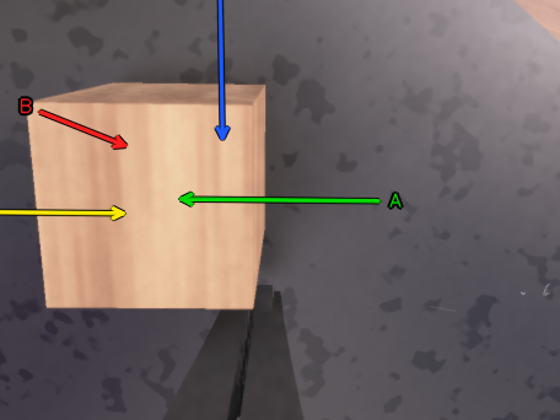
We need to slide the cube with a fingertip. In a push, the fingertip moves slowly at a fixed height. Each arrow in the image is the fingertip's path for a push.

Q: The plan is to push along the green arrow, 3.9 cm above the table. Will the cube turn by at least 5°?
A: No
